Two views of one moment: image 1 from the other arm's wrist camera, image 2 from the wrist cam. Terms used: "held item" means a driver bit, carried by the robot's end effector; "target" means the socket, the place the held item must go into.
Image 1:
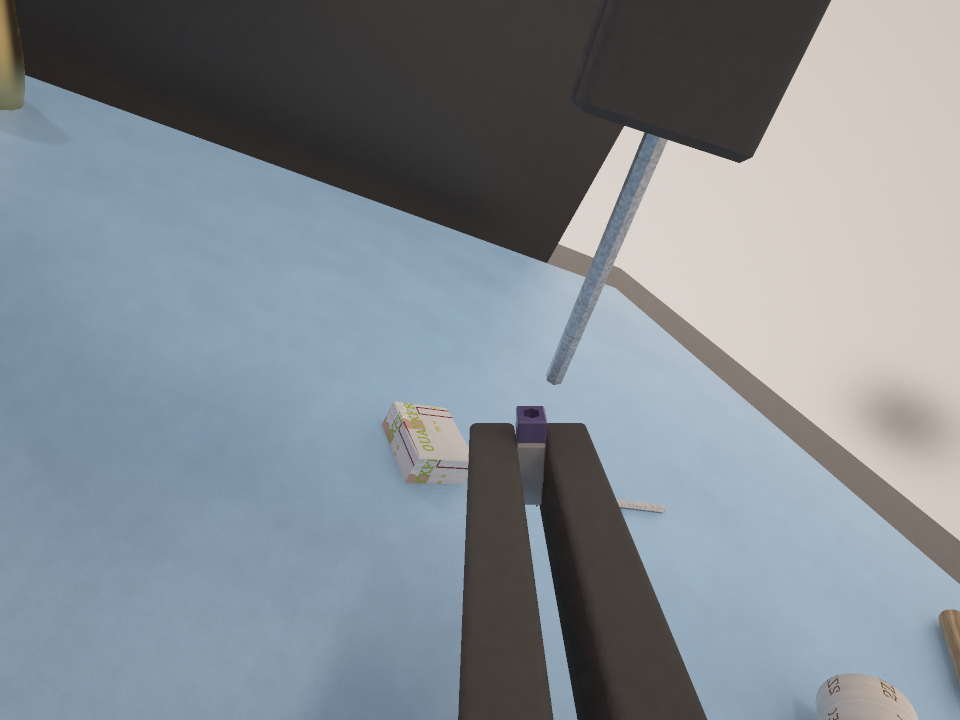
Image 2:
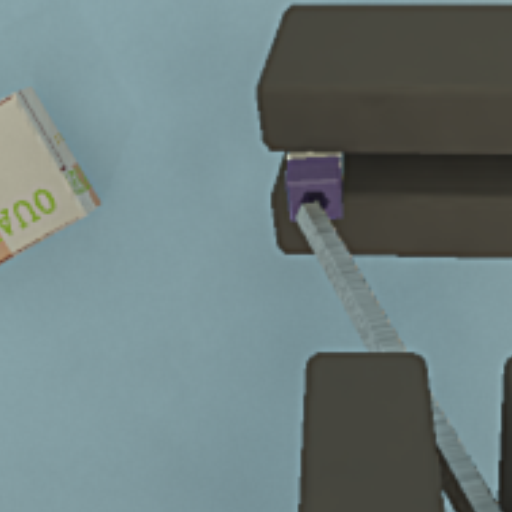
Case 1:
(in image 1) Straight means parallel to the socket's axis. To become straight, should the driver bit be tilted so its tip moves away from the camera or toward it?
It should be tilted so its tip moves toward the camera.

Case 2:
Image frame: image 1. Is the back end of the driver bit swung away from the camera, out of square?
No

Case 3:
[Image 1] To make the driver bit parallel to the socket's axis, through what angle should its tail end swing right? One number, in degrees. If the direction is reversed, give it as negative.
-14
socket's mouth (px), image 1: (531, 413)
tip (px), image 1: (553, 379)
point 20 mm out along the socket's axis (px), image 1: (535, 328)
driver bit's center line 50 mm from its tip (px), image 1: (652, 145)
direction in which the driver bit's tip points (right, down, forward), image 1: [-0.20, 0.72, 0.66]
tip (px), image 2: (310, 214)
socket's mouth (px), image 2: (314, 202)
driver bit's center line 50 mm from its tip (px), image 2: (431, 428)
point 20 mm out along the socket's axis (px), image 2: (311, 304)
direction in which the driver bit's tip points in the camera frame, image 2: [-0.26, -0.35, 0.90]
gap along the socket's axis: 8.3 mm
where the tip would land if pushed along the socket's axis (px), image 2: (311, 174)
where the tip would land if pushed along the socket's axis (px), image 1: (550, 413)
